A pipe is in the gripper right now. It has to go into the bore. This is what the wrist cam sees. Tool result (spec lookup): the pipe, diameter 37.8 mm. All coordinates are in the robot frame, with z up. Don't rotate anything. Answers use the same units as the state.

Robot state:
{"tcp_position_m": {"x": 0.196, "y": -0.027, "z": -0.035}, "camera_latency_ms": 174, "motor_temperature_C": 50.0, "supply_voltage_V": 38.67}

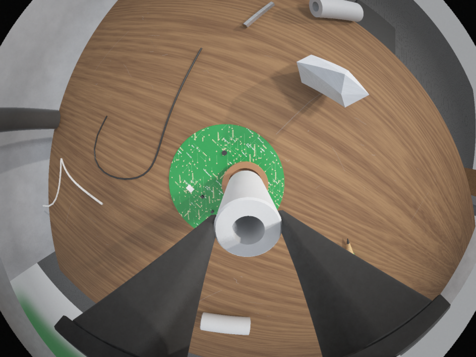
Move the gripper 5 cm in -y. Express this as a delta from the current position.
{"x": 0.000, "y": -0.050, "z": 0.000}
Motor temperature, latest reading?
50.0 C
